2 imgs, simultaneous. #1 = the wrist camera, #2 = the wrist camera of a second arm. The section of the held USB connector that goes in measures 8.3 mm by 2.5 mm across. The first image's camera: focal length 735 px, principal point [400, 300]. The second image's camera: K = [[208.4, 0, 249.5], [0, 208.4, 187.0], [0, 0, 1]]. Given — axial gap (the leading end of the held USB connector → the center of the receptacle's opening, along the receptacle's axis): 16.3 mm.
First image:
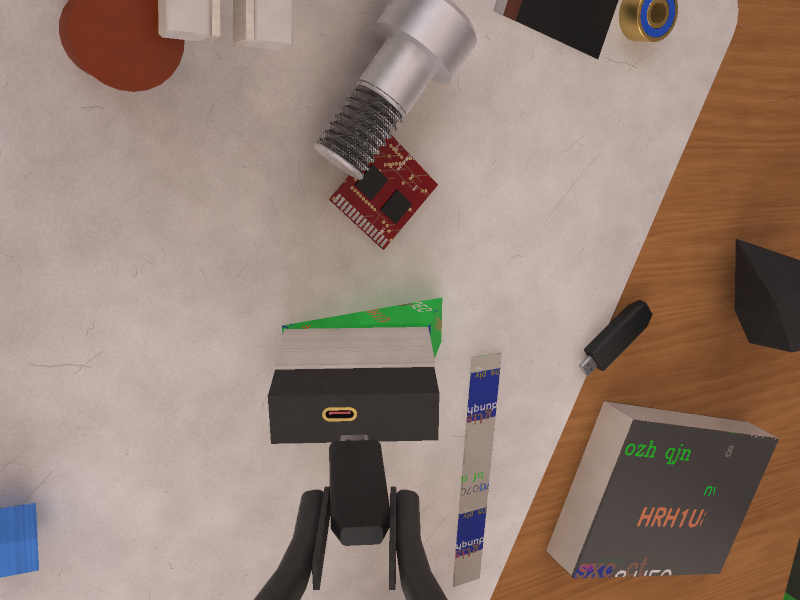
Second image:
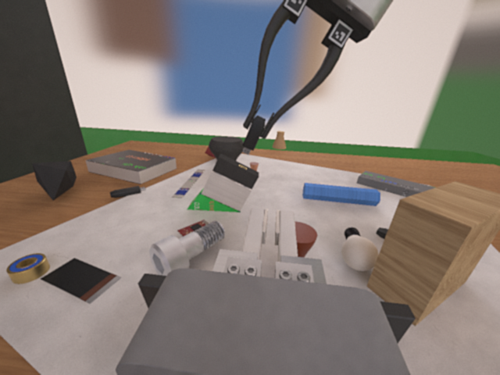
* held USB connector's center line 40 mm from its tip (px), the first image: [361, 527]
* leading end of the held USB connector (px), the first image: [354, 438]
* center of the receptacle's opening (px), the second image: [242, 167]
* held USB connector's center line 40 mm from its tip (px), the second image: [260, 120]

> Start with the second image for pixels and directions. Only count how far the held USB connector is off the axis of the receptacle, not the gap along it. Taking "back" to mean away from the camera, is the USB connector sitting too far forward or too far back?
too far forward

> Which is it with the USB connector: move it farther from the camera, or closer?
Move it farther from the camera, 1.6 mm.
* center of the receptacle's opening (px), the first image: [339, 414]
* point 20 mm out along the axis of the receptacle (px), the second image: [250, 152]

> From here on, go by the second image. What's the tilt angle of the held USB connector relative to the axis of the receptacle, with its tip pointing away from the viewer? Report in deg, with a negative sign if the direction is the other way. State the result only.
0
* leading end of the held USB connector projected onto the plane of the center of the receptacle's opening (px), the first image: [355, 410]

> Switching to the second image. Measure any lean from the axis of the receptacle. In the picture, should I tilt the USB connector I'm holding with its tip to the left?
Yes
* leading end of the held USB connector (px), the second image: [245, 153]
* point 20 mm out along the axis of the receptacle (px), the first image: [337, 449]
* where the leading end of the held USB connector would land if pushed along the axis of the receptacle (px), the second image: [239, 165]

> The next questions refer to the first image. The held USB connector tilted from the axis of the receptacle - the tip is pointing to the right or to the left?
left

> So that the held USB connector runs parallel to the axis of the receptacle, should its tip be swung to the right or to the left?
right
